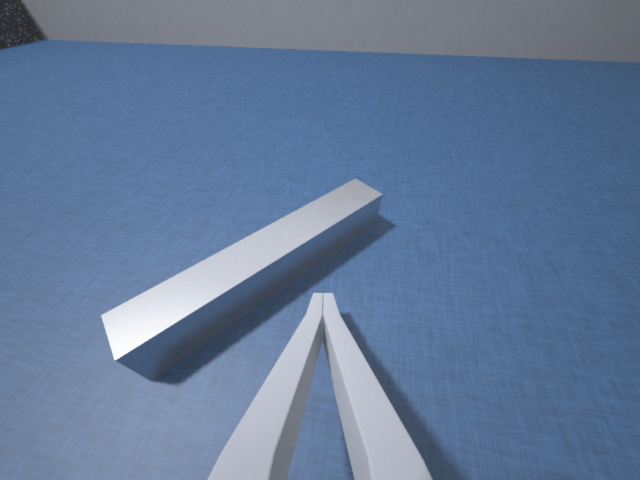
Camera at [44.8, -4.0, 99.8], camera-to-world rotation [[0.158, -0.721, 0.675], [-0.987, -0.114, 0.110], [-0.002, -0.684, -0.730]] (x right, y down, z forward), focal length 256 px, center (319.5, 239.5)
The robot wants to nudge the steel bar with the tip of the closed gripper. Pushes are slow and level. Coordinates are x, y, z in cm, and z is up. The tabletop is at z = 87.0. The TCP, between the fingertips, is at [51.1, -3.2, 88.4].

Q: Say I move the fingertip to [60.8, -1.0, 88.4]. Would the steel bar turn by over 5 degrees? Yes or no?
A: Yes

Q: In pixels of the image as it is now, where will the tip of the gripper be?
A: [314, 186]

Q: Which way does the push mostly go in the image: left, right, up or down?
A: up

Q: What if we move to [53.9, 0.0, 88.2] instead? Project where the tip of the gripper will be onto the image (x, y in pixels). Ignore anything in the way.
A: [277, 256]

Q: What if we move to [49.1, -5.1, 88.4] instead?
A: [361, 351]
